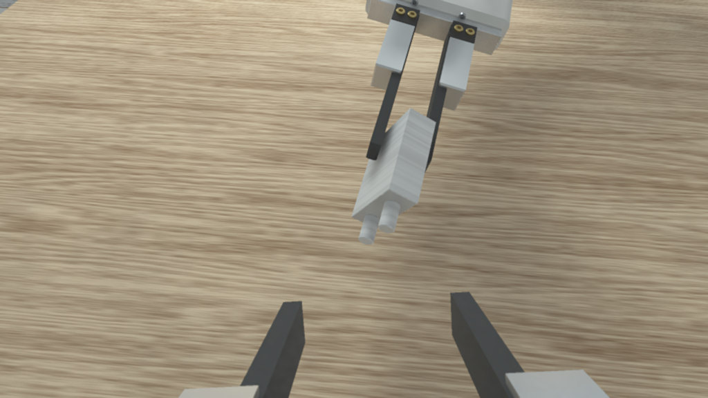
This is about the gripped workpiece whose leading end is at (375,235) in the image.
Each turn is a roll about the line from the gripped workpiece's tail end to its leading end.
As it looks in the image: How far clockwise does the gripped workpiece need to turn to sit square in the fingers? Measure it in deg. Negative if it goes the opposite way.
-18.4
